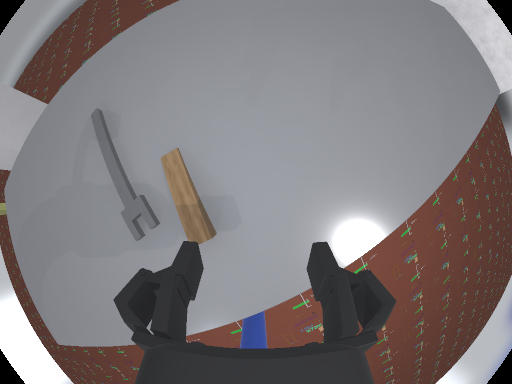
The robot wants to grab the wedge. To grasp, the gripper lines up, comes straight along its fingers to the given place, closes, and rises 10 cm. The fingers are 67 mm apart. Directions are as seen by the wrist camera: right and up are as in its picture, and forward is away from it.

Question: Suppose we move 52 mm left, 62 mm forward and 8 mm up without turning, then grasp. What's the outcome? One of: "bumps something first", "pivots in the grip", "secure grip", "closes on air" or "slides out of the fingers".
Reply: secure grip

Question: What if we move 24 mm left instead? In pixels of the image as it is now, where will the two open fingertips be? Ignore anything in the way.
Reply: (167, 253) and (270, 258)
